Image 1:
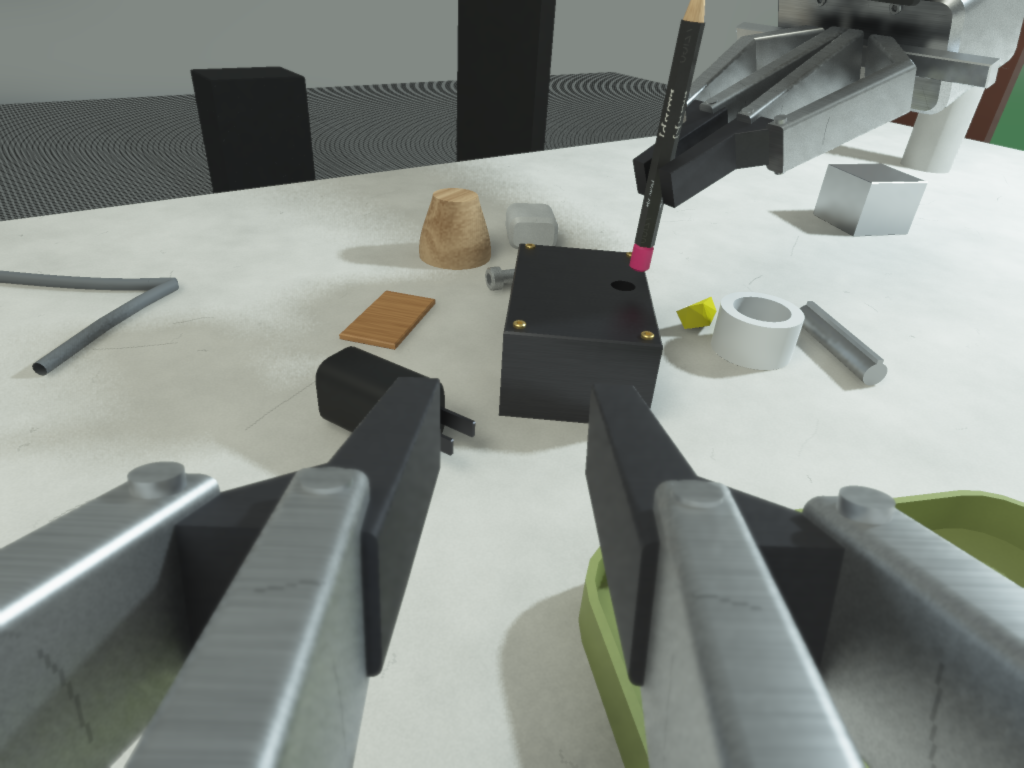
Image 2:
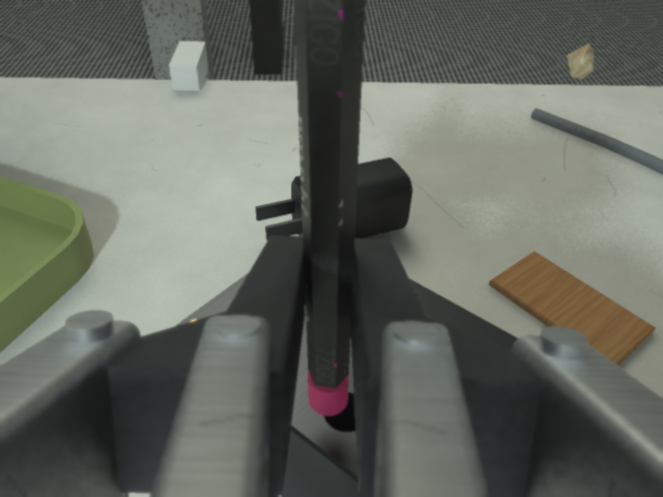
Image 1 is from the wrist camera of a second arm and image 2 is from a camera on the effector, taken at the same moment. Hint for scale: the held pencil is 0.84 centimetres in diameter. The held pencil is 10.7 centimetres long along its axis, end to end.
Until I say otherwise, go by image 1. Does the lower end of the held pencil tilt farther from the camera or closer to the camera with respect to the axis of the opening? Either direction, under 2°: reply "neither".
neither

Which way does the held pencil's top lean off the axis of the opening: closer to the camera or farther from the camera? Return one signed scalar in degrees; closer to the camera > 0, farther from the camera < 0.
-1

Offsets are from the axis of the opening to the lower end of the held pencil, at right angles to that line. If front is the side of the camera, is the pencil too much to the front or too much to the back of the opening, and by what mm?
Too much to the front, 0.6 mm.

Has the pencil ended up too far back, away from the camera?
No

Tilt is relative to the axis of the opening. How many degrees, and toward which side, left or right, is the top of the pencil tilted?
3 degrees, right

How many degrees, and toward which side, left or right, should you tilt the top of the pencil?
3 degrees, left
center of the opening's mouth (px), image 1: (623, 285)
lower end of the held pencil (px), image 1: (638, 268)
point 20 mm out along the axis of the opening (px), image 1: (630, 240)
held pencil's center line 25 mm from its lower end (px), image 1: (651, 209)
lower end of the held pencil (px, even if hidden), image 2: (328, 400)
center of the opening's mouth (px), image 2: (346, 411)
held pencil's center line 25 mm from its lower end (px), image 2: (328, 327)
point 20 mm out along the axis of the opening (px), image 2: (350, 356)
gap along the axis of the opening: 8.8 mm
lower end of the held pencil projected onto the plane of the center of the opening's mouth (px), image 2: (327, 423)
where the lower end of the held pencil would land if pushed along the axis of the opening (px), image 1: (635, 288)

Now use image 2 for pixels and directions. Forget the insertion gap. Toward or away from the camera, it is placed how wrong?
Too much toward the camera
